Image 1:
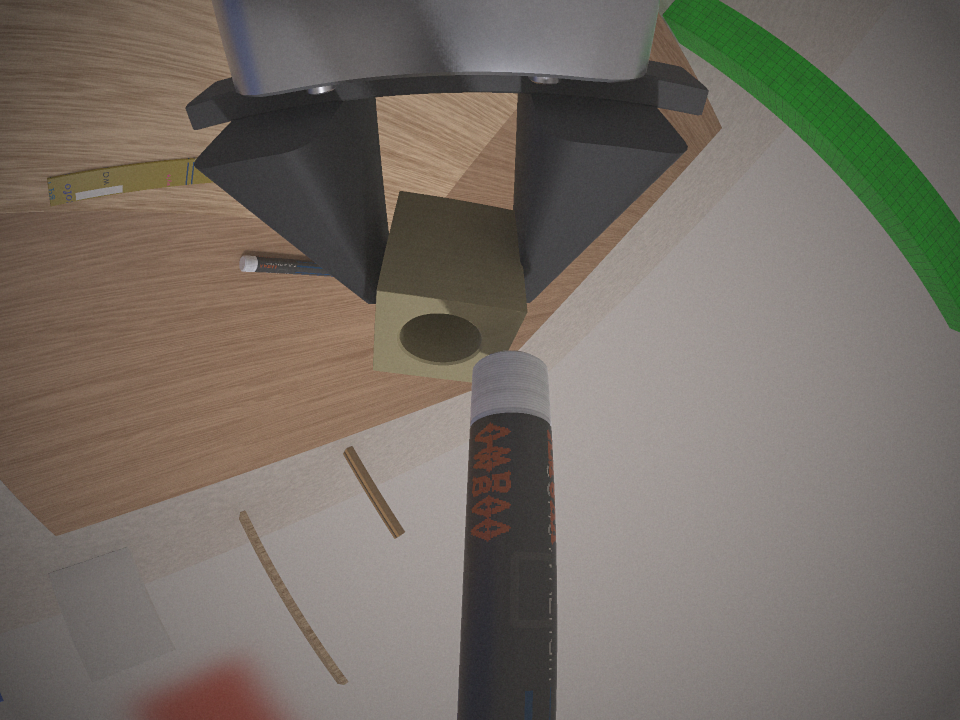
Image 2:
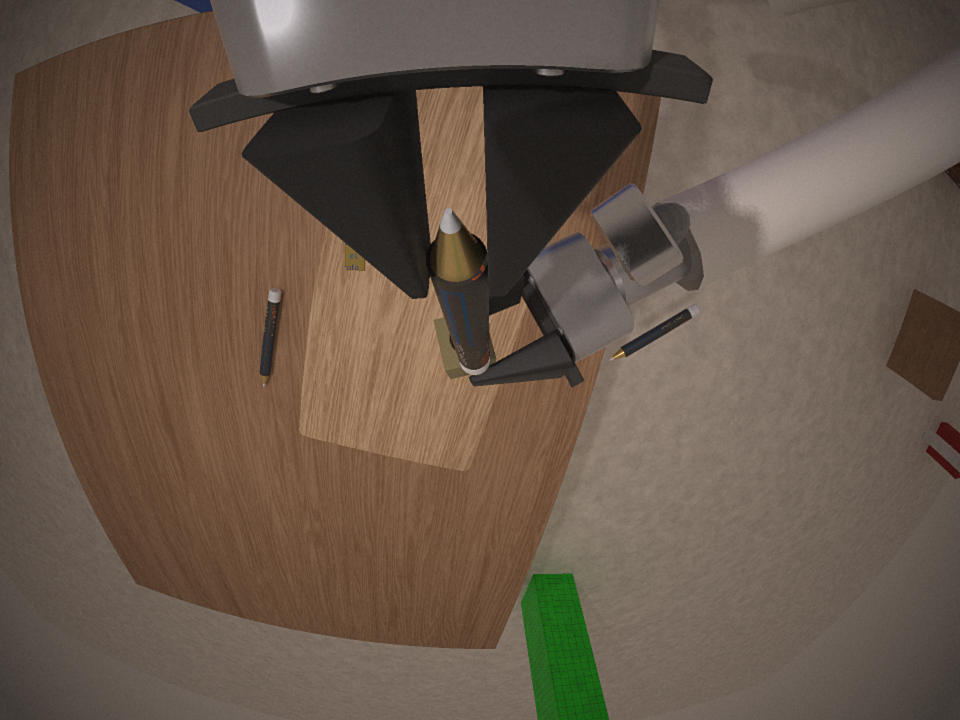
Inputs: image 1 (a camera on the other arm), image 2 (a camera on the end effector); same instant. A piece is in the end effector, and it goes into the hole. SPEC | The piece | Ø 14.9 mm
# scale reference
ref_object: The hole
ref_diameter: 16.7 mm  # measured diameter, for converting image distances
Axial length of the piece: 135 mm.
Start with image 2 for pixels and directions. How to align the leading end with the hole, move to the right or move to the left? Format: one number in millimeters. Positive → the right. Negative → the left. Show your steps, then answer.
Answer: Leading end at [474, 360], hole at [465, 337]
Gap along the axis ≈ 5.7 mm
Pushed straight in, it lands at [475, 362]
Its miss has a component of 9.6 px to the right
Scale that way ≈ 1.95 px/mm
Offset = 9.6 / 1.95 = 4.9 mm
So: -4.9
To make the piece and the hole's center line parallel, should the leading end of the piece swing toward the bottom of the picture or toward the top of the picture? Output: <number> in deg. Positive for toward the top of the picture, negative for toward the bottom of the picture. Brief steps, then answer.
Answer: Leading end at [474, 360]
50 mm back along its center line: [469, 332]
If it were straight, that would be at [470, 336]
The difference has a component of 4.5 px toward the top of the picture
At about 2.55 px/mm, that's 4.5 / 2.55 = 1.8 mm
Its rear end leans asin(1.8 / 50) = 2° that way, so its leading end points toward the bottom of the picture
So: 2
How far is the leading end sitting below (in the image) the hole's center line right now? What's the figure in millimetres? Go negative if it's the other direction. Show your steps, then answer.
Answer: Leading end at [474, 360], hole at [465, 337]
Gap along the axis ≈ 5.7 mm
Pushed straight in, it lands at [475, 362]
Its miss has a component of 25.2 px toward the bottom of the picture
Scale that way ≈ 1.91 px/mm
Offset = 25.2 / 1.91 = 13.2 mm
So: 13.2
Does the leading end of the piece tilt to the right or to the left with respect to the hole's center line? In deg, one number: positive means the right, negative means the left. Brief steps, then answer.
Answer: Leading end at [474, 360]
50 mm back along its center line: [469, 332]
If it were straight, that would be at [470, 336]
The difference has a component of 0.4 px to the left
At about 2.62 px/mm, that's 0.4 / 2.62 = 0.2 mm
Its rear end leans asin(0.2 / 50) = 0° that way
So: 0
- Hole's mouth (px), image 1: [440, 341]
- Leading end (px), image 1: [510, 369]
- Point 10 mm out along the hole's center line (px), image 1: [437, 384]
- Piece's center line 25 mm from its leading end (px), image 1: [510, 492]
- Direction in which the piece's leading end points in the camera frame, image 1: [0.03, -0.82, 0.57]
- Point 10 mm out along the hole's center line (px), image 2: [464, 332]
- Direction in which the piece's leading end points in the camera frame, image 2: [0.03, 0.21, 0.98]
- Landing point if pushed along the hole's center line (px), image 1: [508, 345]
